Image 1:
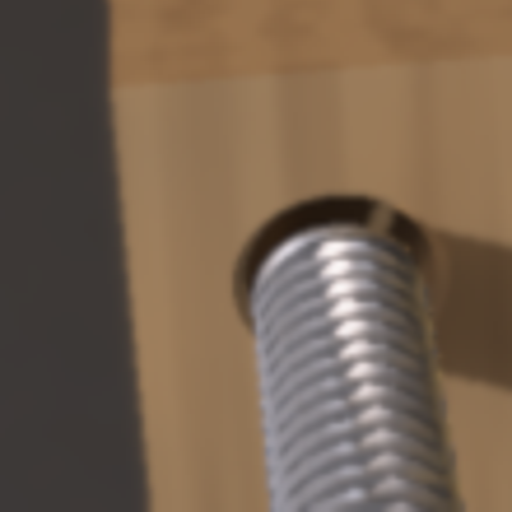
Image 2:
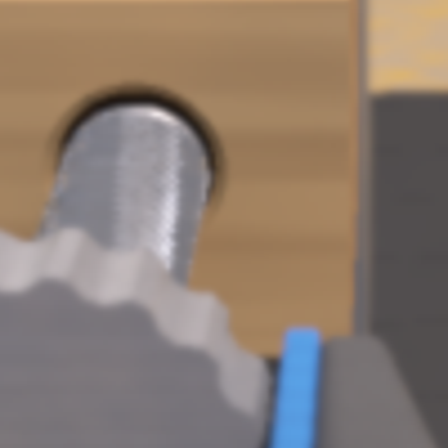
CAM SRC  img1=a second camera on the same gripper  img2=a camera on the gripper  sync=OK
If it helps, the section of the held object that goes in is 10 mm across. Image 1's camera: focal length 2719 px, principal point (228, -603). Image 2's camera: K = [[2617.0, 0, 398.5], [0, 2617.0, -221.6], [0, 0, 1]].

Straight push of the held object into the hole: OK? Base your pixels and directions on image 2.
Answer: Yes. It's lined up and straight, so slide it straight in.
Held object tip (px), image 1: (339, 291)
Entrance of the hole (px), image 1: (341, 281)
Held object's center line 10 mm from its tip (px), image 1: (355, 419)
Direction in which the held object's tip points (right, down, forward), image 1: [-0.05, -0.38, 0.92]
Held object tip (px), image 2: (136, 174)
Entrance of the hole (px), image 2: (134, 172)
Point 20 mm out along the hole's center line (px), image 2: (101, 277)
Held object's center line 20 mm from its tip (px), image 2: (102, 281)
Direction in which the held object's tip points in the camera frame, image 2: [0.00, -0.17, 0.99]
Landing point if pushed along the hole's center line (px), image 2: (138, 169)
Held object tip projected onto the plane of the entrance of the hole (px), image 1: (337, 277)
